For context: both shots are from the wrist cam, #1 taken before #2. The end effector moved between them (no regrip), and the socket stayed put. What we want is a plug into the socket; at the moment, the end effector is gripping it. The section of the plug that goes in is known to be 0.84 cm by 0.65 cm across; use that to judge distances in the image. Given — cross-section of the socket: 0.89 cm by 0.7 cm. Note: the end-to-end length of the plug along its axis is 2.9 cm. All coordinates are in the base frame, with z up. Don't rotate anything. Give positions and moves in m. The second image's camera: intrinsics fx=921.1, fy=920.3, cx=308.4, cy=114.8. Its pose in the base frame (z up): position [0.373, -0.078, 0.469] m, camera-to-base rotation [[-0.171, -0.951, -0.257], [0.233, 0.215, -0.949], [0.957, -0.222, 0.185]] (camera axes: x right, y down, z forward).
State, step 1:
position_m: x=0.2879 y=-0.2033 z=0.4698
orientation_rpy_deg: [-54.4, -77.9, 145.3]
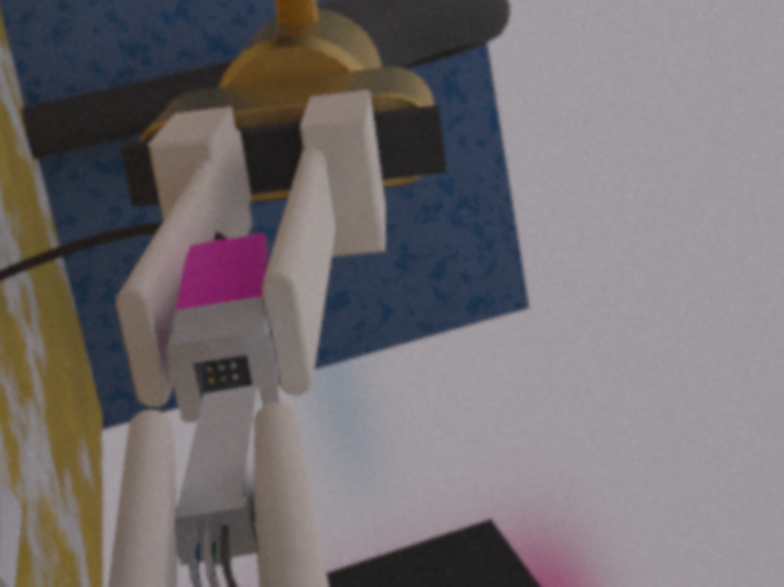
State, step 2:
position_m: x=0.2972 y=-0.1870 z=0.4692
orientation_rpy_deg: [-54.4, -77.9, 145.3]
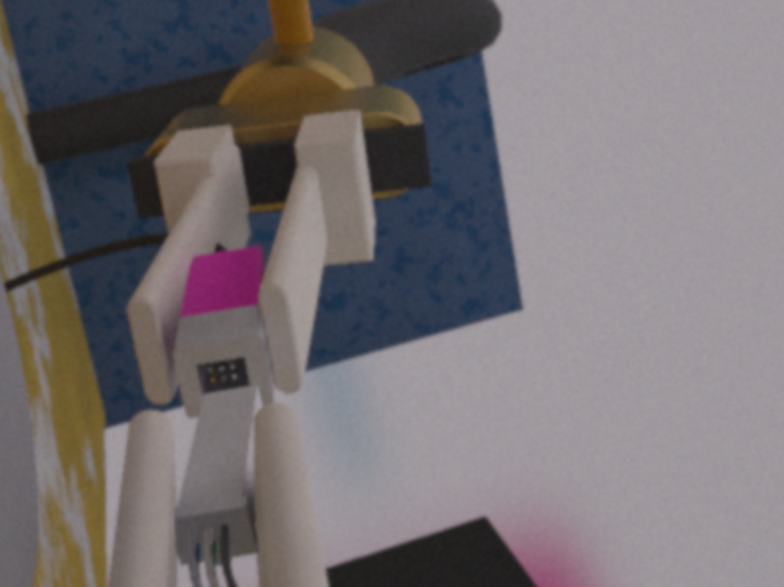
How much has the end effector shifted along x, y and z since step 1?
x=0.0093 y=0.0163 z=-0.0006
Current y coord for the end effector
-0.1870
